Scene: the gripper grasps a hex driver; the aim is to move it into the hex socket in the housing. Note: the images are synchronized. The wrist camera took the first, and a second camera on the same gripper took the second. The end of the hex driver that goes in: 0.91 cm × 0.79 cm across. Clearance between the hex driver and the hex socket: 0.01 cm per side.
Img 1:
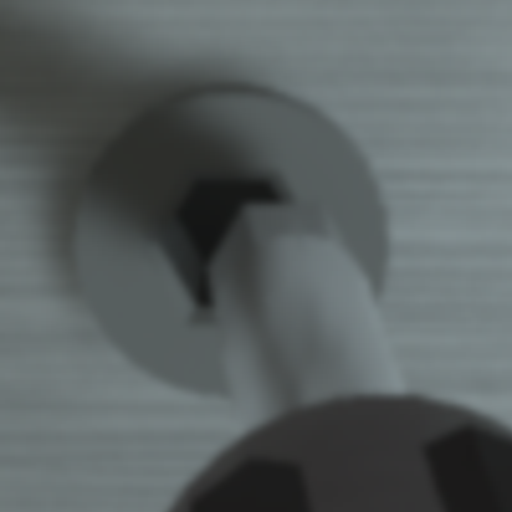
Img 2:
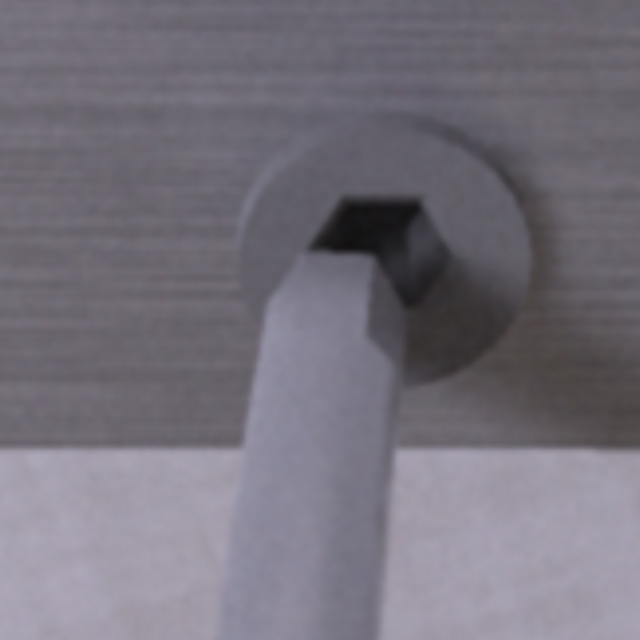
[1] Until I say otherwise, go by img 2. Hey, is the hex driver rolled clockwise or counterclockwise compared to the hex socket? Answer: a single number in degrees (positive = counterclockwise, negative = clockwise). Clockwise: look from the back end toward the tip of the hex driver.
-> 0
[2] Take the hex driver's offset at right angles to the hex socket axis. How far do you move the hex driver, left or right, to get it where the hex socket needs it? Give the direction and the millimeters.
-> 3.3 mm right
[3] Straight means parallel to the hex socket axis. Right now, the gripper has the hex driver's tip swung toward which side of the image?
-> Right
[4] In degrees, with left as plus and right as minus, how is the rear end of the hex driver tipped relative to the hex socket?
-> +6°
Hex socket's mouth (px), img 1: [231, 247]
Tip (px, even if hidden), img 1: [282, 264]
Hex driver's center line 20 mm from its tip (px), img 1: [307, 361]
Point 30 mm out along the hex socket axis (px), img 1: [202, 387]
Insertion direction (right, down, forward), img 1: [0.00, -0.17, 0.99]
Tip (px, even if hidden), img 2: [337, 303]
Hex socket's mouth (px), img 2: [384, 262]
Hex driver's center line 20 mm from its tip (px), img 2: [315, 488]
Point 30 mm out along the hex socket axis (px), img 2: [414, 549]
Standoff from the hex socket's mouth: 4.7 mm
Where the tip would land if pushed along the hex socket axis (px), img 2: [334, 264]
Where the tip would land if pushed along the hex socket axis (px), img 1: [285, 244]
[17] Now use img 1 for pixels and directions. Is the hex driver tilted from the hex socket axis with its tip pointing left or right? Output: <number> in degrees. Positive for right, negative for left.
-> -6
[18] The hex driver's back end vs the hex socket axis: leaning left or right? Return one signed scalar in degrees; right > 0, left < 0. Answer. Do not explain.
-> +6
